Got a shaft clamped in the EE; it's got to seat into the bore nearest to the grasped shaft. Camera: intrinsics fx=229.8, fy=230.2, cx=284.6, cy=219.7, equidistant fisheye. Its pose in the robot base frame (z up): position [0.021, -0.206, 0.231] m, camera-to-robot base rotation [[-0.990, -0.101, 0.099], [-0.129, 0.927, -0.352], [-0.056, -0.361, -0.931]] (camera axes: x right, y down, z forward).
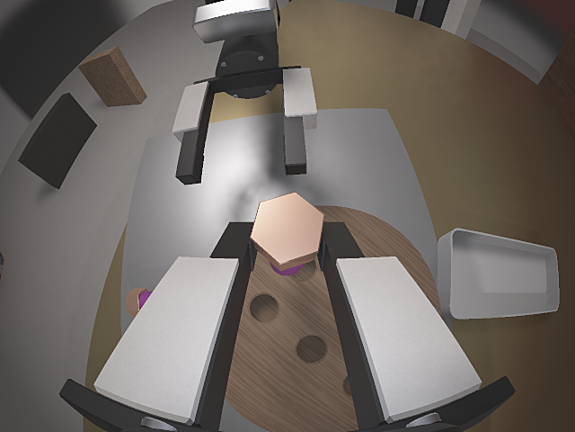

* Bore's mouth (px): [302, 265]
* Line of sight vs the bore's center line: 10 degrees
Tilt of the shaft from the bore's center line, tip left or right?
Left
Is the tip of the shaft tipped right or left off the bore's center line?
Left
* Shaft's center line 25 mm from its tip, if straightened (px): [284, 250]
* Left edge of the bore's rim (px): [287, 266]
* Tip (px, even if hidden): [286, 258]
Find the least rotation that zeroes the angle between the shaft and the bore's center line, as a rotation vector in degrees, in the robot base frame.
[0, 3, 0]
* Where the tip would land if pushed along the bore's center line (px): [289, 268]
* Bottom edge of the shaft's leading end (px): [286, 273]
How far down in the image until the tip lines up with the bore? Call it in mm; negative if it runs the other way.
-1.8
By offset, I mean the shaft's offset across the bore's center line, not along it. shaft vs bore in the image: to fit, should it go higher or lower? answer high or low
high
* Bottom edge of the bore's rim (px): [302, 280]
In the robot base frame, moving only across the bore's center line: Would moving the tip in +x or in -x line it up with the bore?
-x
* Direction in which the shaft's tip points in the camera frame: [0.00, 0.36, 0.93]
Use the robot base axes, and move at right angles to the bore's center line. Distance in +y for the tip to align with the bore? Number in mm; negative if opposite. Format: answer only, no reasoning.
-3.3
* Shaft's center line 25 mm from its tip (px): [287, 250]
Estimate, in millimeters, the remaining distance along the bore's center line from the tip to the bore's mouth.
Unclear from nearly end-on: probably 36 to 57 mm. A look from the side would help.
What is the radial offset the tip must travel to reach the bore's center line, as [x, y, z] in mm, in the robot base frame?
[-11.4, -3.3, 0.0]
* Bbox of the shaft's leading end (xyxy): [272, 244, 301, 273]
